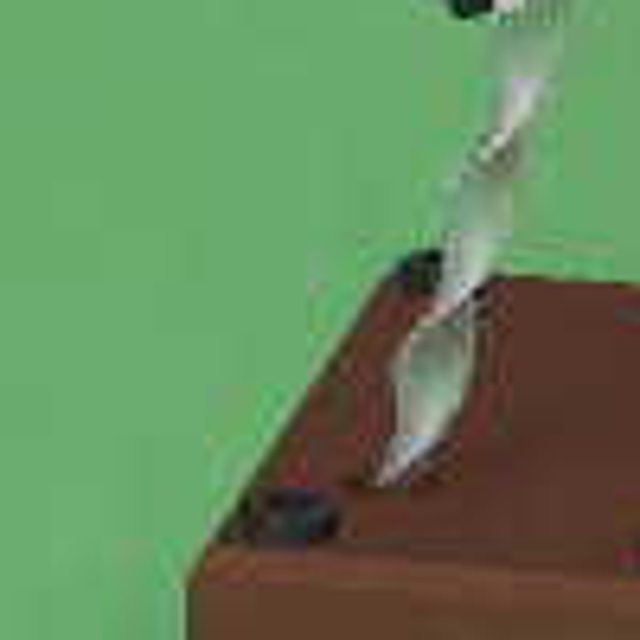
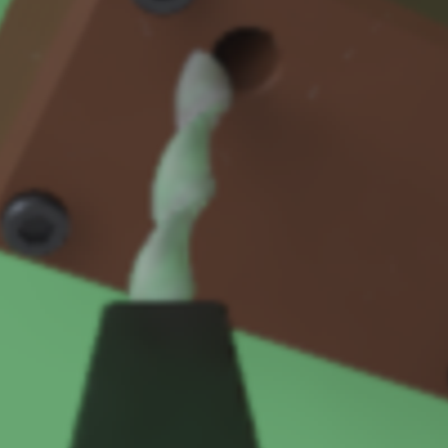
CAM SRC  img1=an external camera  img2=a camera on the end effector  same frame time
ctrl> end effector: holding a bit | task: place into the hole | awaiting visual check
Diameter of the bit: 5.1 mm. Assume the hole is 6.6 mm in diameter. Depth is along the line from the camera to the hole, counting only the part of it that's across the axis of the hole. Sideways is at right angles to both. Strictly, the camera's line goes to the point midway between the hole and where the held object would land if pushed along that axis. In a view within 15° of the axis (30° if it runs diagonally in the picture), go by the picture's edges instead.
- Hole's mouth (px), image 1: (388, 481)
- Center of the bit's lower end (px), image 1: (402, 472)
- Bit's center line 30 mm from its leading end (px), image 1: (510, 98)
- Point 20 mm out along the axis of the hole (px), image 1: (393, 193)
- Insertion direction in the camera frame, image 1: [-0.02, 0.98, 0.21]
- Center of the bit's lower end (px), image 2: (210, 72)
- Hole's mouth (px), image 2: (245, 61)
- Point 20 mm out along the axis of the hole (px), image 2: (295, 173)
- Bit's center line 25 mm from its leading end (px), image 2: (170, 256)
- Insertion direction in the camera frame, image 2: [-0.17, -0.65, 0.74]
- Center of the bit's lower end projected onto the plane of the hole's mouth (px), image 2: (207, 63)
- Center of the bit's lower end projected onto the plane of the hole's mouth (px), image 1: (401, 498)
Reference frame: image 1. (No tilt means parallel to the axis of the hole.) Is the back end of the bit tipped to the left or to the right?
right
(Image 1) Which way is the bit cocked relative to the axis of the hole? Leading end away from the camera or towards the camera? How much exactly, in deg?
Away, 15 deg
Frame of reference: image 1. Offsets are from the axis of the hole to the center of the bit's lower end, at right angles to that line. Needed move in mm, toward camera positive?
-3.4 mm
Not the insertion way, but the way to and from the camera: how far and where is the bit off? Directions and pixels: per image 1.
3.4 mm too close to the camera
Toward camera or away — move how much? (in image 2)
1.5 mm away from the camera.
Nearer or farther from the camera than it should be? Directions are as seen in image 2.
nearer
